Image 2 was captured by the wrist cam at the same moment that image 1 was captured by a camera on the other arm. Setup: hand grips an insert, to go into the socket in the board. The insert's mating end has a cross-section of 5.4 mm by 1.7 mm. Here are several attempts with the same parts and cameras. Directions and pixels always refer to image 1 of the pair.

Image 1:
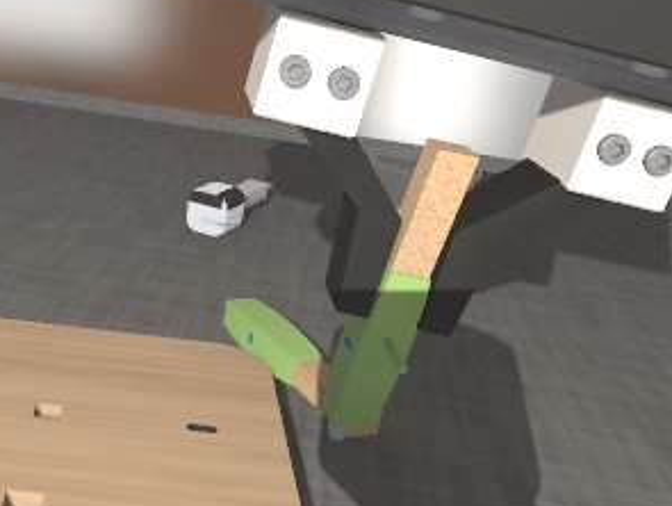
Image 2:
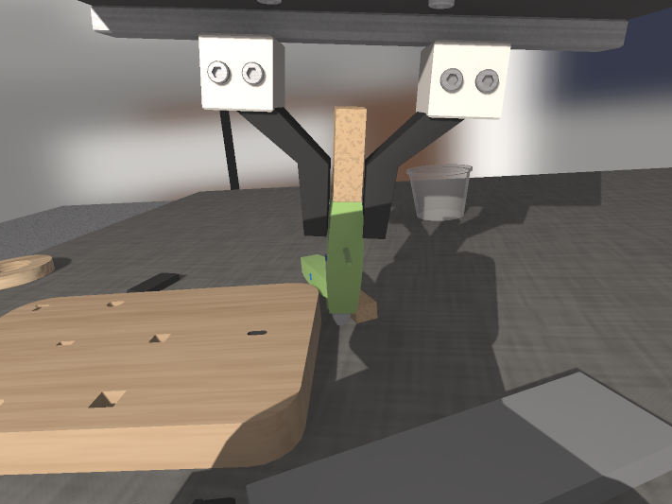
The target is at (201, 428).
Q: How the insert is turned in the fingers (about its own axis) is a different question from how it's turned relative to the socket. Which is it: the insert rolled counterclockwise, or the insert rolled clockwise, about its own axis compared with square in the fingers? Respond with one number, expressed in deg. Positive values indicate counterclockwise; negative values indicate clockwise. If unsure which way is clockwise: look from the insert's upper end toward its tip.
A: 6
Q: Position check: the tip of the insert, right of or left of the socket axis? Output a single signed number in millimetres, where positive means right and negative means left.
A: 26.6
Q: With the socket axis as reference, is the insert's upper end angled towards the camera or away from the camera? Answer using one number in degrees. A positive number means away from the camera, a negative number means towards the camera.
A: -5

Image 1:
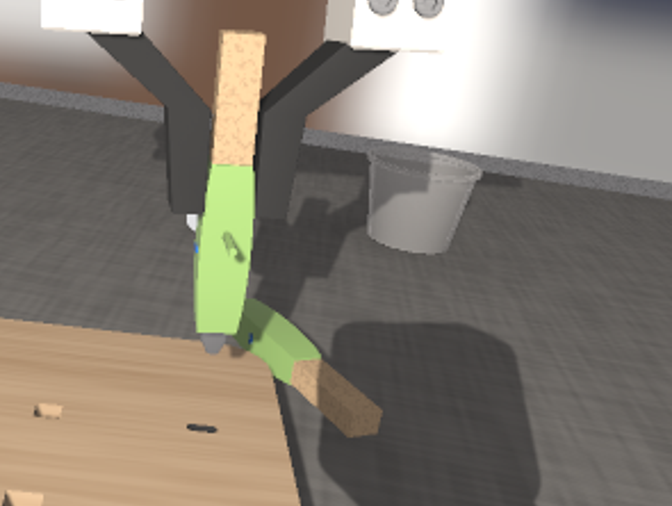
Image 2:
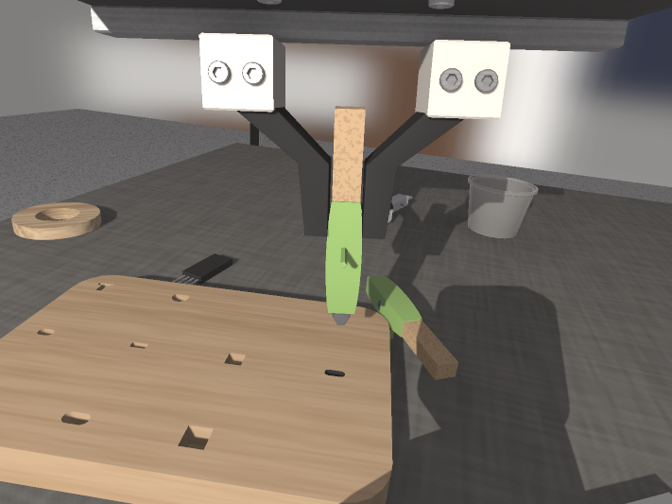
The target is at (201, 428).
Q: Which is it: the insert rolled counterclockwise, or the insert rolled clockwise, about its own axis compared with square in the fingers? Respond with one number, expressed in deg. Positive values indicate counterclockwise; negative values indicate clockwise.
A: 0
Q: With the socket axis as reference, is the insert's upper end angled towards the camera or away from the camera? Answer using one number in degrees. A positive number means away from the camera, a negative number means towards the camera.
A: -1

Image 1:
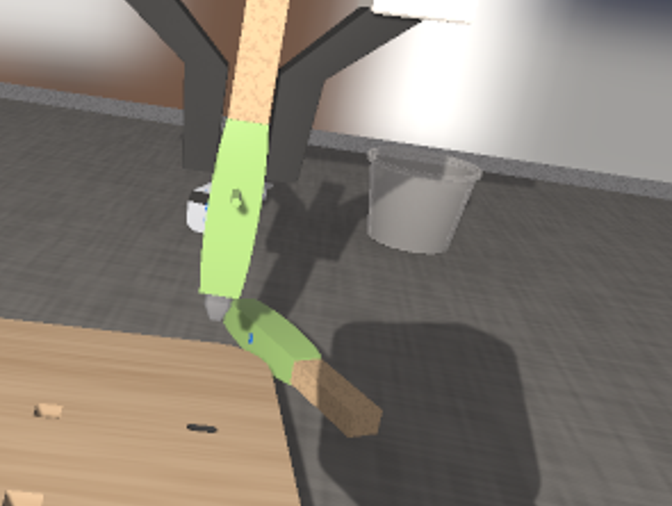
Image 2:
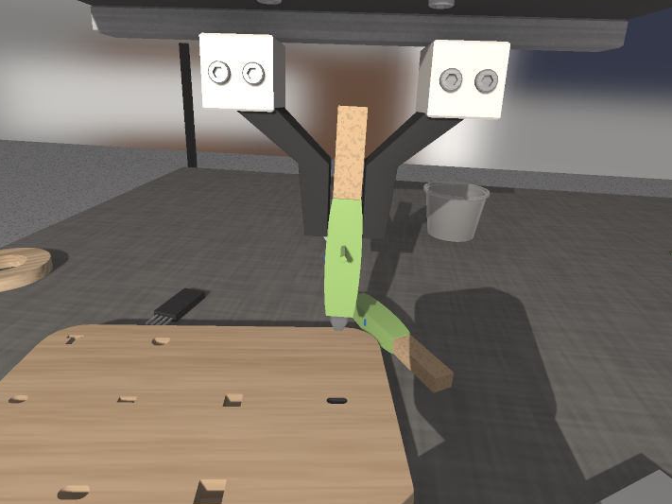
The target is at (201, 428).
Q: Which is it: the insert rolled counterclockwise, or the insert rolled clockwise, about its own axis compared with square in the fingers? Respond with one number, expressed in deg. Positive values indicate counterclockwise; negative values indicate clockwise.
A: 0
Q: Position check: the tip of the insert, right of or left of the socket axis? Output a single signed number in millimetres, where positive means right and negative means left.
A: -0.7
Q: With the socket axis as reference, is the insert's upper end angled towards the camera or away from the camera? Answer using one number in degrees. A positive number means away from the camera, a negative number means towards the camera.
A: 4

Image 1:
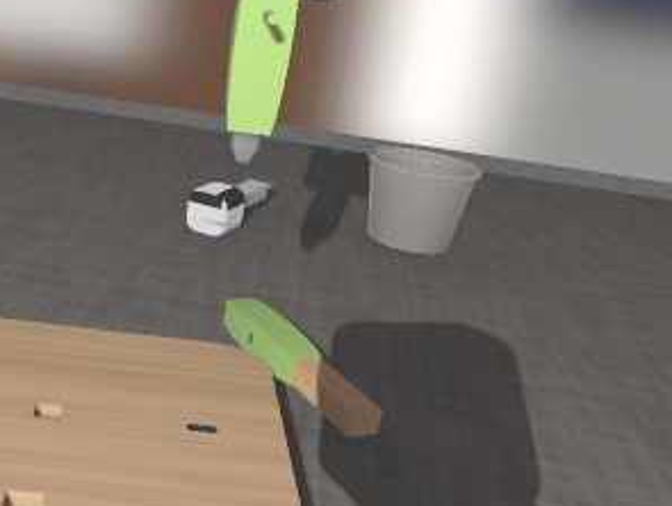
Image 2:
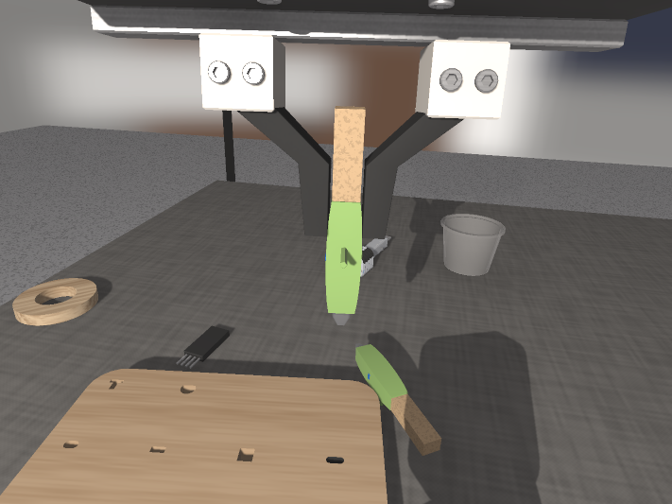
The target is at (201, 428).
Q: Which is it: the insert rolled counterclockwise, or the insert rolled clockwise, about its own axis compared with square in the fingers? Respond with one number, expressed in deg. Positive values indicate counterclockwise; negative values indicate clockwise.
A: 0
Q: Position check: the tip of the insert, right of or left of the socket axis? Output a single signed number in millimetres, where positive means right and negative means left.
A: 0.0
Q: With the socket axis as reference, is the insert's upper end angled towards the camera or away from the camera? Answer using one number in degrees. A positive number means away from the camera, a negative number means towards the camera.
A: 0

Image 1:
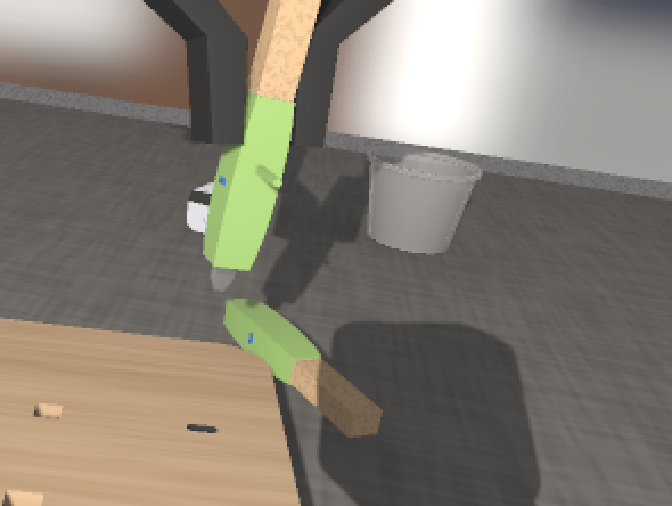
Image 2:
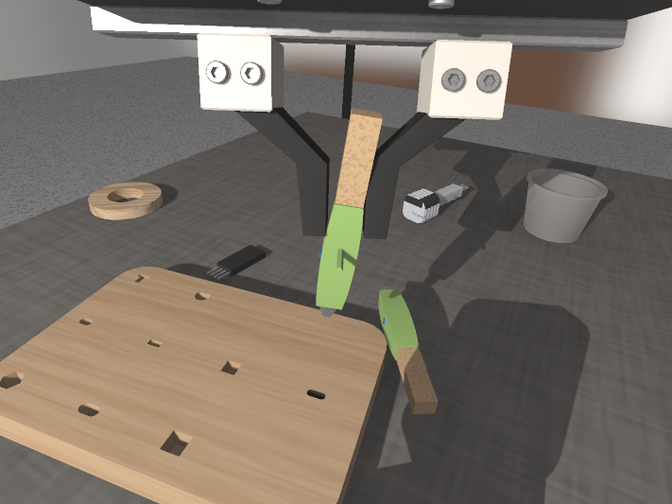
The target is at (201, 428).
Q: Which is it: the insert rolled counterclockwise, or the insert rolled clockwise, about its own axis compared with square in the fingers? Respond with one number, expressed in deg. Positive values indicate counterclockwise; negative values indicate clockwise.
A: 0
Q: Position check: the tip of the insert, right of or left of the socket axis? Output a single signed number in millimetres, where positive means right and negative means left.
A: -0.9
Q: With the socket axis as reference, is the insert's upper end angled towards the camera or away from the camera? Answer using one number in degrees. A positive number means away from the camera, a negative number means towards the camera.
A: 2

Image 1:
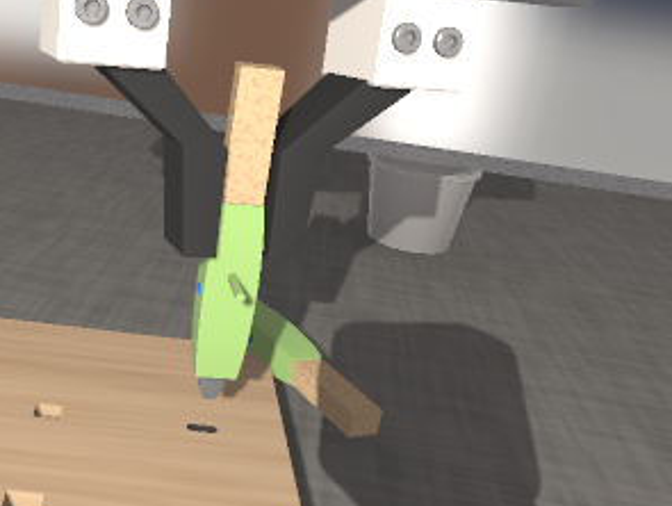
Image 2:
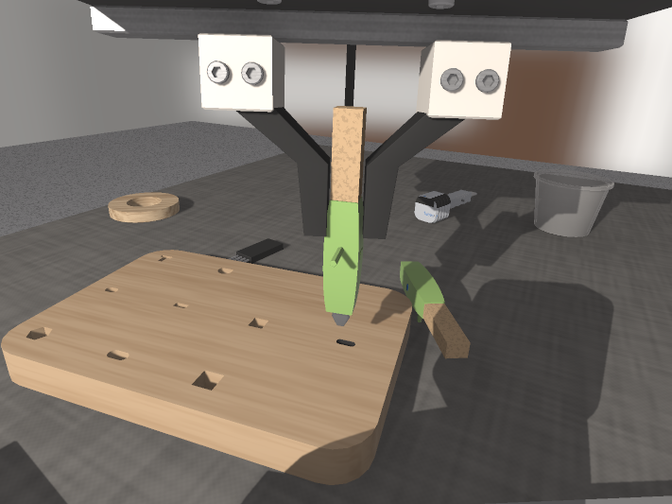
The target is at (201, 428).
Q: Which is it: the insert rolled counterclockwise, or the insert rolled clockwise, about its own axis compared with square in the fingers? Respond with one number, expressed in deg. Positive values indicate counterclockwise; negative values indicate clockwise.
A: -11
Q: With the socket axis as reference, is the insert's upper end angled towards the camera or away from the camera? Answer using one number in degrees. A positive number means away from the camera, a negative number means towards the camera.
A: 0
